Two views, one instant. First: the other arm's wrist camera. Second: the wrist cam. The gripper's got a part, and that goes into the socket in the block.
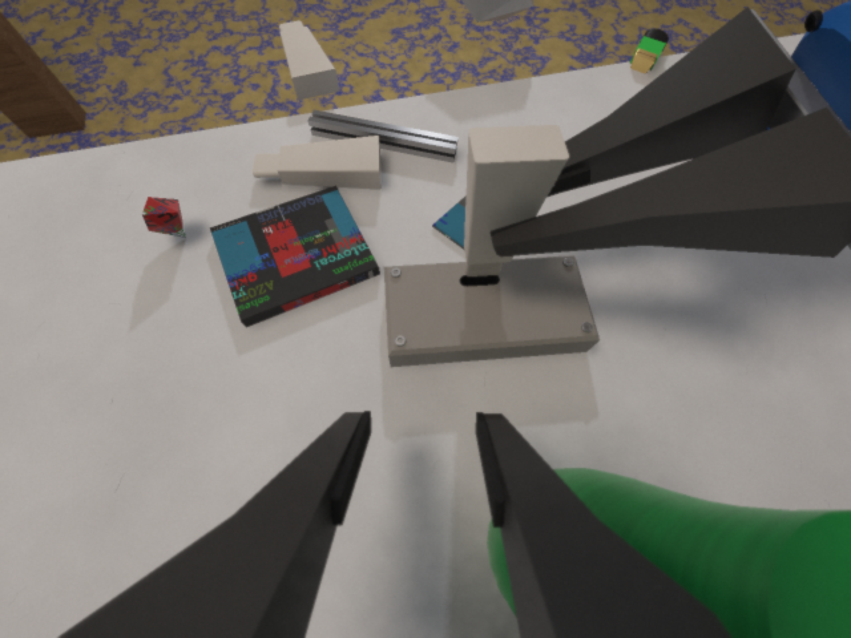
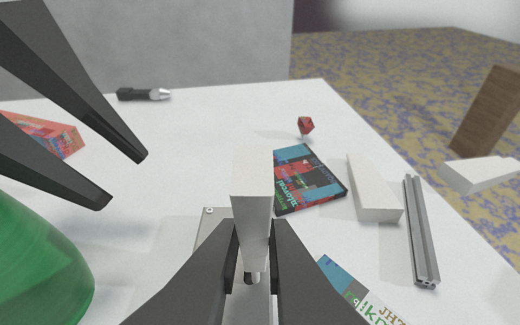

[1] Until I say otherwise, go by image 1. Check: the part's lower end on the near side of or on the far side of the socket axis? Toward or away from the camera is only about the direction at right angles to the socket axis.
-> Far side
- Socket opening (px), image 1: (479, 280)
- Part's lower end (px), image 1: (482, 272)
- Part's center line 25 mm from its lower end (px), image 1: (491, 238)
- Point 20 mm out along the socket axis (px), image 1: (486, 254)
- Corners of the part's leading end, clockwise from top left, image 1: (465, 269), (498, 267), (499, 274), (466, 276)
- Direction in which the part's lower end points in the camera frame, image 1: [-0.03, 0.41, 0.91]
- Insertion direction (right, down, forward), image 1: [-0.03, 0.42, 0.91]
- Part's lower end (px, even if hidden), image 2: (256, 268)
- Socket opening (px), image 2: (250, 267)
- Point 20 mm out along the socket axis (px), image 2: (248, 245)
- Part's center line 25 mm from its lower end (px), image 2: (255, 240)
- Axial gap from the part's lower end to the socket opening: 1.4 mm
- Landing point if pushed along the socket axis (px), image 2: (256, 270)
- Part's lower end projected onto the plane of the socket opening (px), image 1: (481, 273)
